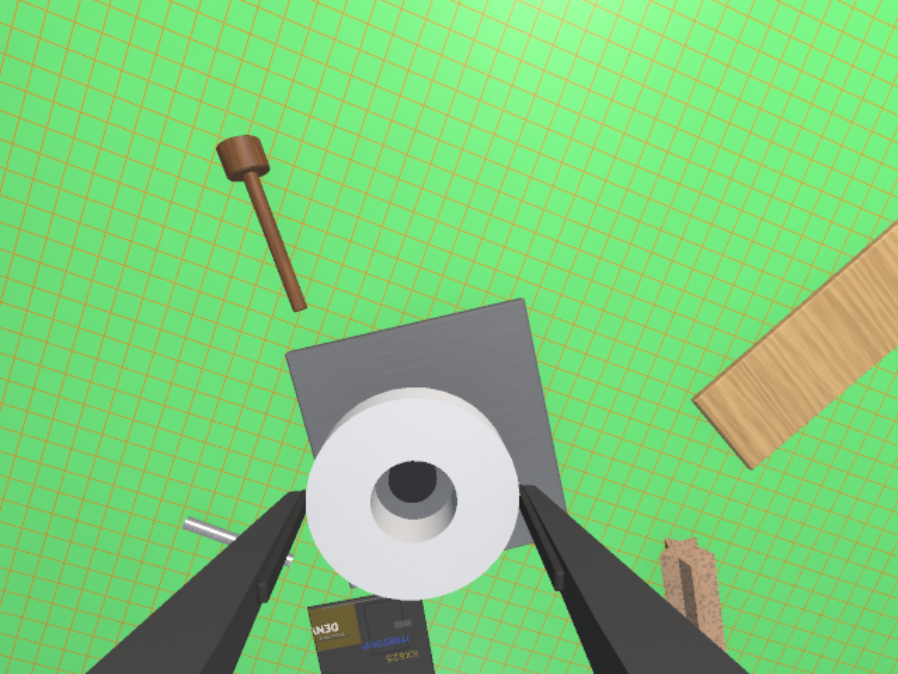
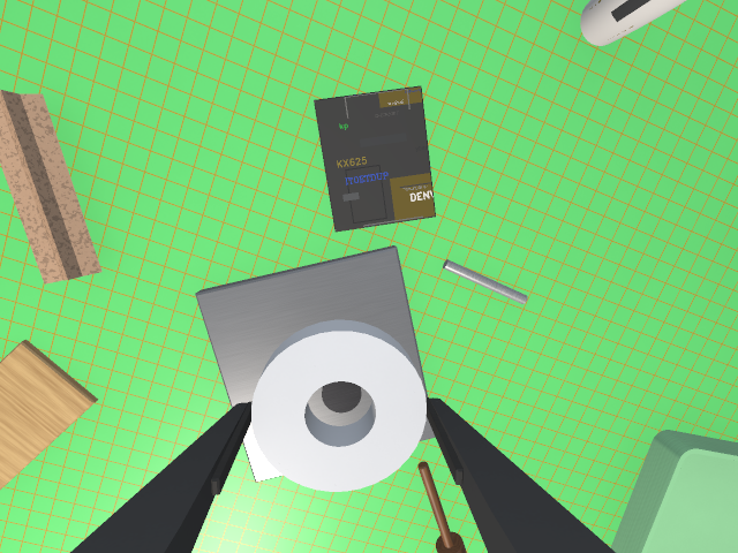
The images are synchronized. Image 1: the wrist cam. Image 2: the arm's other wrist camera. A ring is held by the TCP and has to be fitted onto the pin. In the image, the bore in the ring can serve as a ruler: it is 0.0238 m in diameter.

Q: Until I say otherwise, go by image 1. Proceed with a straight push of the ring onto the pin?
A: Yes. It's lined up and straight, so push it straight on.
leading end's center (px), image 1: (414, 482)
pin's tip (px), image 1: (412, 480)
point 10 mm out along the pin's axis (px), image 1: (412, 495)
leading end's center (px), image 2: (340, 396)
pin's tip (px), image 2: (341, 394)
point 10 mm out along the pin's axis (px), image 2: (342, 408)
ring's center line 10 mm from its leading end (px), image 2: (340, 410)
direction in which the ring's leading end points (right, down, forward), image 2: [-0.08, -0.18, 0.98]
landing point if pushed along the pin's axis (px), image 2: (340, 394)
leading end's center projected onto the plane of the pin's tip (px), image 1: (414, 480)
